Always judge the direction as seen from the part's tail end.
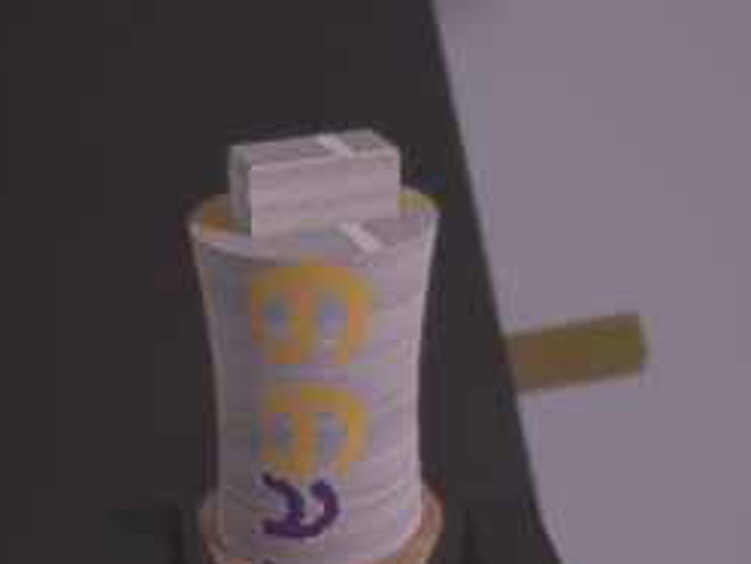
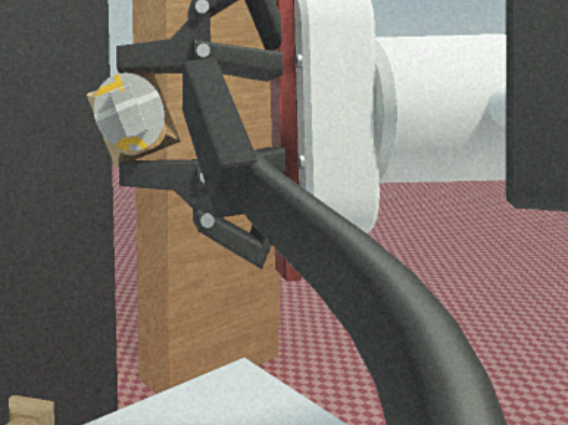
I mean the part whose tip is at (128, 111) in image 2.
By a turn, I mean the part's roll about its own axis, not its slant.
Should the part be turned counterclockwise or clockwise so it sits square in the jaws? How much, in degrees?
counterclockwise, 20 deg
